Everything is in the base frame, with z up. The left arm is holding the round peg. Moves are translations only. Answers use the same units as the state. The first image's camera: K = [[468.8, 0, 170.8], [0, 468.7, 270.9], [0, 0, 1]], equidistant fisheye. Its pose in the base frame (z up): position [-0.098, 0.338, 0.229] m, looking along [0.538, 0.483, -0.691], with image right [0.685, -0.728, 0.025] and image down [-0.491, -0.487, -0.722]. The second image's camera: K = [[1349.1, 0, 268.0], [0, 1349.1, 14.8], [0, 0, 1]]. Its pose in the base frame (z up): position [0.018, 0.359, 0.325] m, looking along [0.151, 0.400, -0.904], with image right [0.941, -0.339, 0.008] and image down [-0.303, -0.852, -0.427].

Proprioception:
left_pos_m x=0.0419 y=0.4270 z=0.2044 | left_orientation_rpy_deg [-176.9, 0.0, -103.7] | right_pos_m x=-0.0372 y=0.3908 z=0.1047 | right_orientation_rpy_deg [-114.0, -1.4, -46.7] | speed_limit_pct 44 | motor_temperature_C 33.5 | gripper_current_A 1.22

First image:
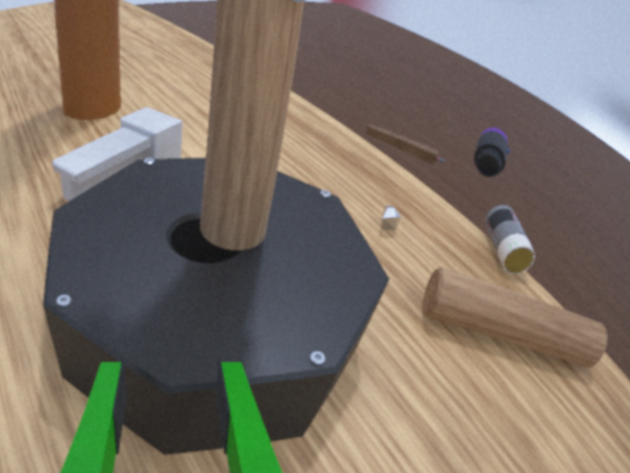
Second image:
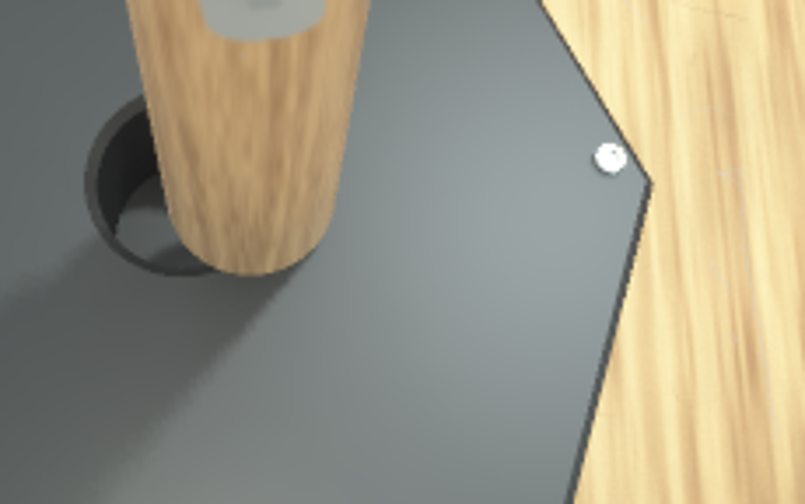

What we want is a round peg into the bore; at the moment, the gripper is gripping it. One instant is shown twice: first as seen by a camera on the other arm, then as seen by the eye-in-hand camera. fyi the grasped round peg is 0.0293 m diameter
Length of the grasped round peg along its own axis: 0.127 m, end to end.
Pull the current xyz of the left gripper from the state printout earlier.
x=0.0419 y=0.4270 z=0.2044

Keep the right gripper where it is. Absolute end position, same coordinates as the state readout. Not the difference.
x=-0.0372 y=0.3908 z=0.1047

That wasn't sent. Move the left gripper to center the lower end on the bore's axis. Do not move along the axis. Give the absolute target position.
x=0.0322 y=0.4343 z=0.2044
